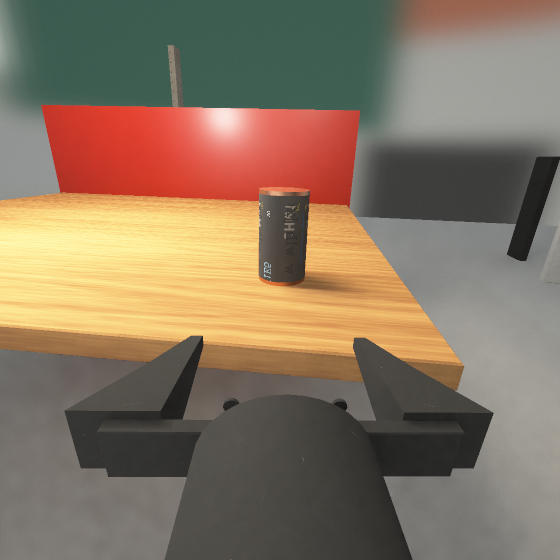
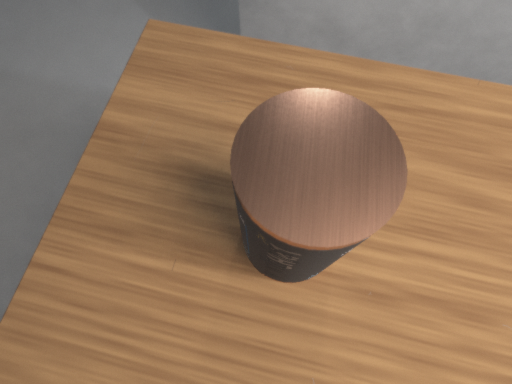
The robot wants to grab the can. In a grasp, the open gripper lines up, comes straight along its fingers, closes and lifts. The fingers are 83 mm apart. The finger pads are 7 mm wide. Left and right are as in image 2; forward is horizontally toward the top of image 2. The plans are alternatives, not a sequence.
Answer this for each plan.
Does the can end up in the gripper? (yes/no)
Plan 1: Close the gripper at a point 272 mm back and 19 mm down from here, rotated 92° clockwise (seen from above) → no
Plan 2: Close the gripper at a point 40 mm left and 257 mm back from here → yes
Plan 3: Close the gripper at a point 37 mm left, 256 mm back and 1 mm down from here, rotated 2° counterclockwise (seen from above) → yes
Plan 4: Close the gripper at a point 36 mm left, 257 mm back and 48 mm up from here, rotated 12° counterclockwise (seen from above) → yes
